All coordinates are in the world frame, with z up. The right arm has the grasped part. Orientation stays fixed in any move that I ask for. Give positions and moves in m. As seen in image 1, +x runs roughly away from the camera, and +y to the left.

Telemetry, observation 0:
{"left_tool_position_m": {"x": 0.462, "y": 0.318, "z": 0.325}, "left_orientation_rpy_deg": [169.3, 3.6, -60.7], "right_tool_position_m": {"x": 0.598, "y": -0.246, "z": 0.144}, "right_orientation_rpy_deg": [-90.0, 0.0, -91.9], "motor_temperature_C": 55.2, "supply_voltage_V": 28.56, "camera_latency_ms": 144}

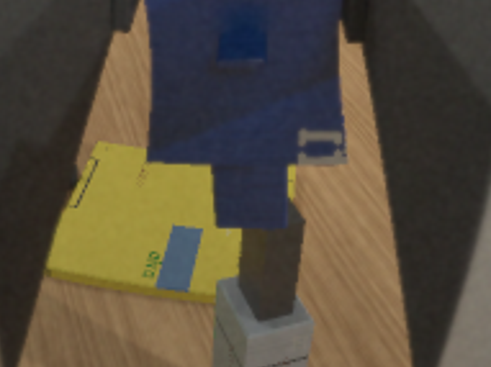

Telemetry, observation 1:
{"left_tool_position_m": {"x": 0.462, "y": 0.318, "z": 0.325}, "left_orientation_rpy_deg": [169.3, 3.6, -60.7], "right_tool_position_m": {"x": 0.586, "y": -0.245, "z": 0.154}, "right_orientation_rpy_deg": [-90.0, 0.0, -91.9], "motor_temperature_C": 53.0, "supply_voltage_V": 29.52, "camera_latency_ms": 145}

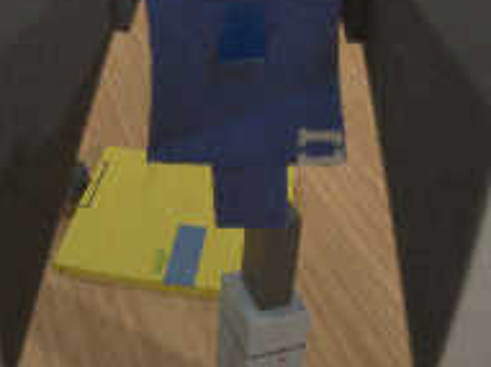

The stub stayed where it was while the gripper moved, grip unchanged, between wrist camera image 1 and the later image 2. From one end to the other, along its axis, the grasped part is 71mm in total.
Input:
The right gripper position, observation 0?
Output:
{"x": 0.598, "y": -0.246, "z": 0.144}
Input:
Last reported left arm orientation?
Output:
[169.3, 3.6, -60.7]
